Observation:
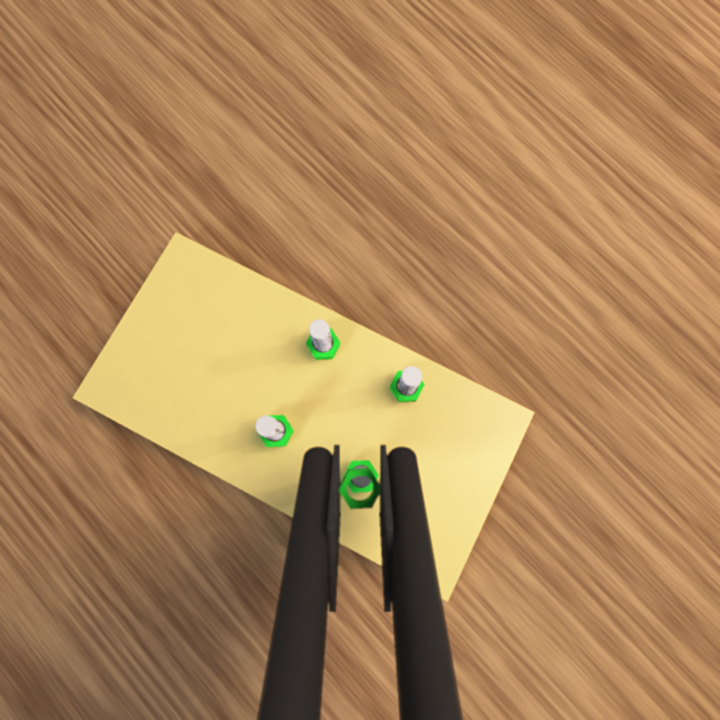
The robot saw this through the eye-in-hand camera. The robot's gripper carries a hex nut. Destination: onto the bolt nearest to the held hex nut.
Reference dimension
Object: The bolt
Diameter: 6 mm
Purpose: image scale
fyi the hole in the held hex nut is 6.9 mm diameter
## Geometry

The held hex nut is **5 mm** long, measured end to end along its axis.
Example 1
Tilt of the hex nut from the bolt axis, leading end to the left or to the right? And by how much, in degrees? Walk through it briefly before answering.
Leading end at (359, 486)
10 mm back along its center line: (361, 492)
If it were straight, that would be at (359, 487)
The difference has a component of 2.0 px to the right
At about 4.09 px/mm, that's 2.0 / 4.09 = 0.5 mm
Its rear end leans asin(0.5 / 10) = 3° that way, so its leading end points to the left
So: 3 degrees left
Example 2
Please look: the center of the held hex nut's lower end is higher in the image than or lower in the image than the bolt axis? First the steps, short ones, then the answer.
Leading end at (359, 486), bolt at (361, 476)
Gap along the axis ≈ 7.1 mm
Pushed straight on, it lands at (359, 486)
Its miss has a component of 9.7 px toward the bottom of the picture
Scale that way ≈ 3.72 px/mm
Offset = 9.7 / 3.72 = 2.6 mm
So: Lower
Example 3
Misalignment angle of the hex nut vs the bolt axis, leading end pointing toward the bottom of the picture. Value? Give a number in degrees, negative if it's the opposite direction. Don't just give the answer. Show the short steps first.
Leading end at (359, 486)
10 mm back along its center line: (361, 492)
If it were straight, that would be at (359, 487)
The difference has a component of 4.8 px toward the bottom of the picture
At about 4.19 px/mm, that's 4.8 / 4.19 = 1.1 mm
Its rear end leans asin(1.1 / 10) = 6° that way, so its leading end points toward the top of the picture
So: -6
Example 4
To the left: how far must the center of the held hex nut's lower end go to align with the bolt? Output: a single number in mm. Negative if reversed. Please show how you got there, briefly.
Leading end at (359, 486), bolt at (361, 476)
Gap along the axis ≈ 7.1 mm
Pushed straight on, it lands at (359, 486)
Its miss has a component of 1.5 px to the left
Scale that way ≈ 3.64 px/mm
Offset = 1.5 / 3.64 = 0.4 mm
So: -0.4
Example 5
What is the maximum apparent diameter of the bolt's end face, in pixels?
21
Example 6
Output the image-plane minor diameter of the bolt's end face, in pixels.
21
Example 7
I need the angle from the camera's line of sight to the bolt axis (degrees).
0
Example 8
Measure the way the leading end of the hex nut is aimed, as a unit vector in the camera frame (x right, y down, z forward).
[-0.05, 0.08, 1.00]
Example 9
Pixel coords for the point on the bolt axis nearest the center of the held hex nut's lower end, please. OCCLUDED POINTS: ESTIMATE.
(361, 476)
